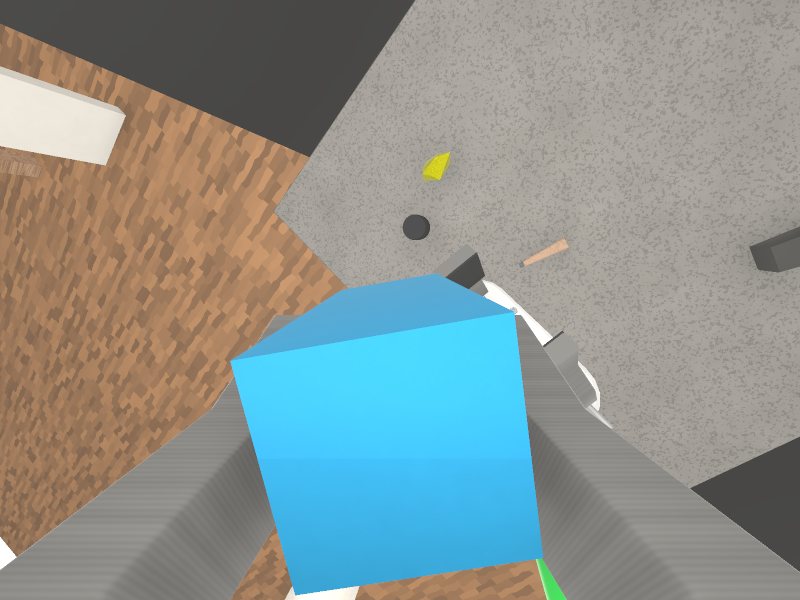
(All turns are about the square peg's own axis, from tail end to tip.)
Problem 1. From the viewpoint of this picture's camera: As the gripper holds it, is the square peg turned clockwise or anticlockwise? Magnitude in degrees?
10.0 degrees anticlockwise
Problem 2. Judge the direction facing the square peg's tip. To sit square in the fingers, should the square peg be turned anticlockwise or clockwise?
anticlockwise
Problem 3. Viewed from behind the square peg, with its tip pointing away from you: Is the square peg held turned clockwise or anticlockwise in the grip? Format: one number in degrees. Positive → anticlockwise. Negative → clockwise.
+10.0
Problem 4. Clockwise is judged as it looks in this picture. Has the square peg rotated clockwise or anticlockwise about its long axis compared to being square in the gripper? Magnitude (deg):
10.0 degrees anticlockwise
